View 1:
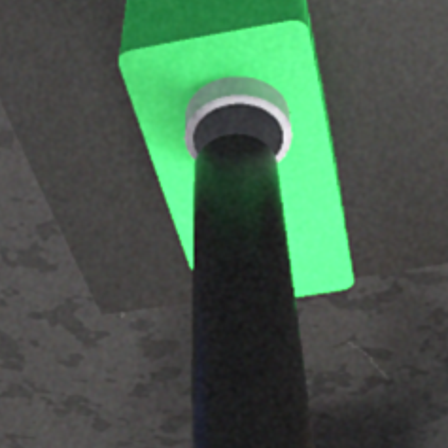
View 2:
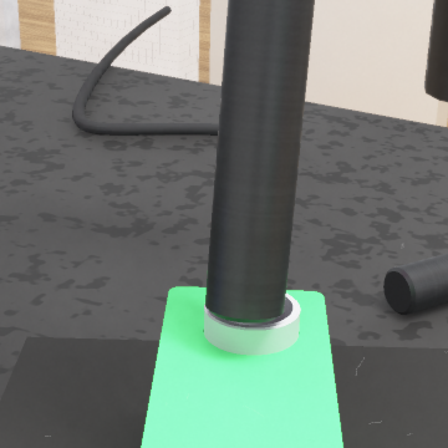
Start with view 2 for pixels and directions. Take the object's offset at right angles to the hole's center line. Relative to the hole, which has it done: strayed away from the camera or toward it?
toward

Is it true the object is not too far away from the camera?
Yes

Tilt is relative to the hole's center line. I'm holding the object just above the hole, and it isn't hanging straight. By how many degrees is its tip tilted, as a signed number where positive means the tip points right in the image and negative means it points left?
-3°

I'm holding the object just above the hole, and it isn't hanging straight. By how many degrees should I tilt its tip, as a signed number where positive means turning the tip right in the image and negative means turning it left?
3°

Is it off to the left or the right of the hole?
left

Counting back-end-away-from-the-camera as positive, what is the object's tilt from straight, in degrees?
11 degrees

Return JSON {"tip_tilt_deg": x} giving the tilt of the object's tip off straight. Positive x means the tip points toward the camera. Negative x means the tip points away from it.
{"tip_tilt_deg": 11}

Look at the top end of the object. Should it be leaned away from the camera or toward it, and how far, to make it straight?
Toward the camera, 11 degrees
